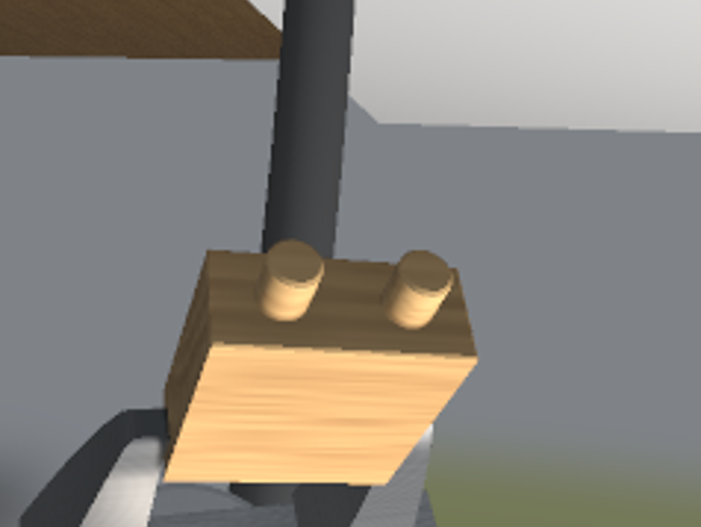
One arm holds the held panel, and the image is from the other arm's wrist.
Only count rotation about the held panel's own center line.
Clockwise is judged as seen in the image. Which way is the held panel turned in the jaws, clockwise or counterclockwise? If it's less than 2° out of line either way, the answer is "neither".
clockwise

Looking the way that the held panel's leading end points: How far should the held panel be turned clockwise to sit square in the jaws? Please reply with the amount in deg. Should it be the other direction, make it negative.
5.9

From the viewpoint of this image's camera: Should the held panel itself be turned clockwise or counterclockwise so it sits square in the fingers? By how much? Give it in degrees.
5.9° counterclockwise

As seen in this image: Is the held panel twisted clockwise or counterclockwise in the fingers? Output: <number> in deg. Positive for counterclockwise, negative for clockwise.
-5.9
